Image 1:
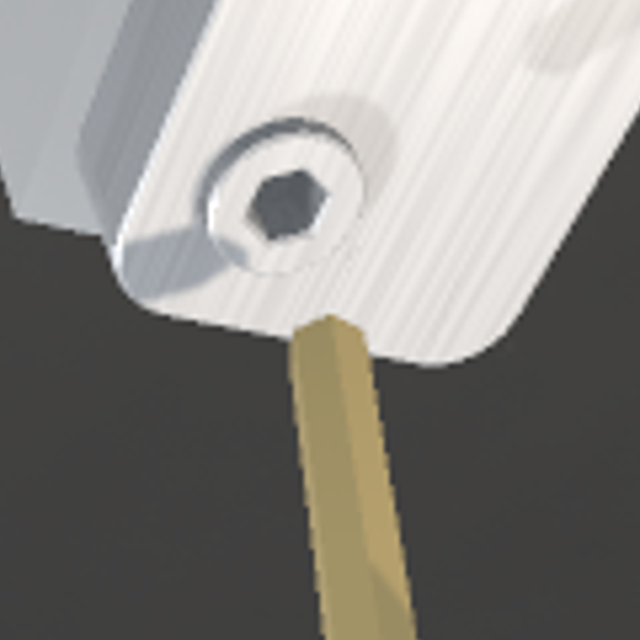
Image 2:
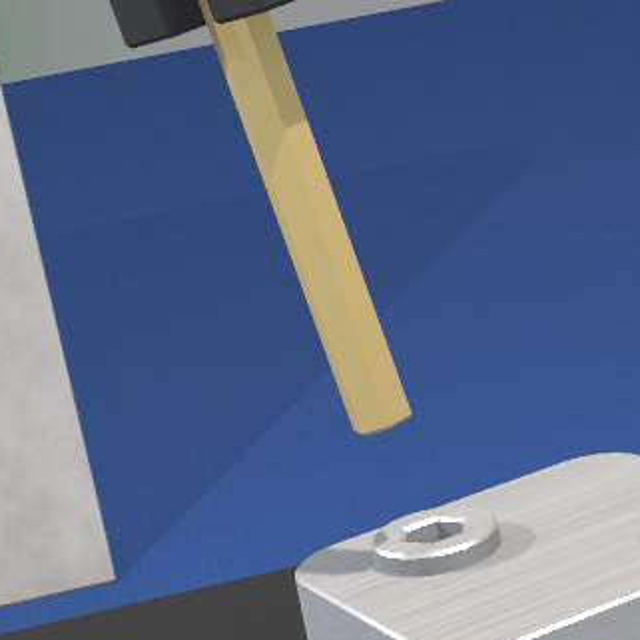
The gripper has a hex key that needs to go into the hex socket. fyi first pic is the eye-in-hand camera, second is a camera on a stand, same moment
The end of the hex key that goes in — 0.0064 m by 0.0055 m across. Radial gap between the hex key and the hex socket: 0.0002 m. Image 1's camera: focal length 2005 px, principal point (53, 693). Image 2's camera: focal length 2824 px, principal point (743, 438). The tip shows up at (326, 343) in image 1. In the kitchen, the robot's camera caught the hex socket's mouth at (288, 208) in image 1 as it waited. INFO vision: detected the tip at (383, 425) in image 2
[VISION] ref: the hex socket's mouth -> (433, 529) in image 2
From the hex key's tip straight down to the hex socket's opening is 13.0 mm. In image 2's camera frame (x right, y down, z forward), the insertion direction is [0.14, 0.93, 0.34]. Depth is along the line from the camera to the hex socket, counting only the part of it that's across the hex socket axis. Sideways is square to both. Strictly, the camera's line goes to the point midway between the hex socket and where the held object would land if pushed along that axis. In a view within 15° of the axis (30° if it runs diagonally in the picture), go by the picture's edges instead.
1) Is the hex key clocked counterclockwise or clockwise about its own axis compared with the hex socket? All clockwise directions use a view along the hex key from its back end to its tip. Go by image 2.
Counterclockwise
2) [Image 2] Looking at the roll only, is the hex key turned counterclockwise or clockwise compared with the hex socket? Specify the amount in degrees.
Counterclockwise, 20°
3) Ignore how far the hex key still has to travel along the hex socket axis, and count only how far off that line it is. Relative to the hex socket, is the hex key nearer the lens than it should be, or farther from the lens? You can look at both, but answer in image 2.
Nearer
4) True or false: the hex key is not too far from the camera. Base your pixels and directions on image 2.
True
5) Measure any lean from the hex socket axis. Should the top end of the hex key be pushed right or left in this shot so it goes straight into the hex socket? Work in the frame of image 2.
Right.
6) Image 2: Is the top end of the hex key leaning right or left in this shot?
Left.
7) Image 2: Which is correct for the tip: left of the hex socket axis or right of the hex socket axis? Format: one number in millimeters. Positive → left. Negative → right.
3
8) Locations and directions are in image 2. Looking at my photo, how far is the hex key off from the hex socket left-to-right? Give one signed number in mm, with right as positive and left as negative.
-3 mm
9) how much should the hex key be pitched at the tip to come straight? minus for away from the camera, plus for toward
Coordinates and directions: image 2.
-7°
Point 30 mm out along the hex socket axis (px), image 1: (402, 438)
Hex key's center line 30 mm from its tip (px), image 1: (366, 617)
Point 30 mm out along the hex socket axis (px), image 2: (381, 253)
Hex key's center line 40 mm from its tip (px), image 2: (248, 47)
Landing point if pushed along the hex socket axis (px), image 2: (407, 543)
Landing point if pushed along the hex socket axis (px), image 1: (281, 249)
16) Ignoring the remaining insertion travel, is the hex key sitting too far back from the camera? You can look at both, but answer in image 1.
Yes.
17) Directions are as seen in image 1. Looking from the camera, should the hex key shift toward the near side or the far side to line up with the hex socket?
Near side
